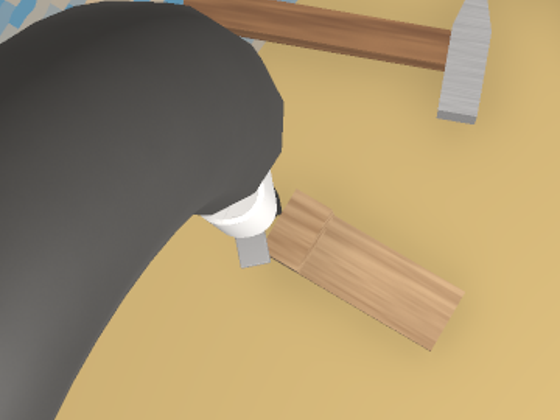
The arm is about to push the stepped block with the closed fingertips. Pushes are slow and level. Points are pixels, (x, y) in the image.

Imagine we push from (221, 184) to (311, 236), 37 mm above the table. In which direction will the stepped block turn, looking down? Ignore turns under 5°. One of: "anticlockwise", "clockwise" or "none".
none
